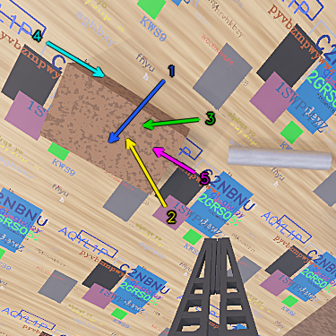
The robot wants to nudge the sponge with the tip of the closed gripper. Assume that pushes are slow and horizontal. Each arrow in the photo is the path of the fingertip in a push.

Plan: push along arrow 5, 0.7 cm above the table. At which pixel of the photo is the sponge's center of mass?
(119, 131)

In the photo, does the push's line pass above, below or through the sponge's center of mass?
Through it

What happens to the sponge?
It slides along with almost no turn.
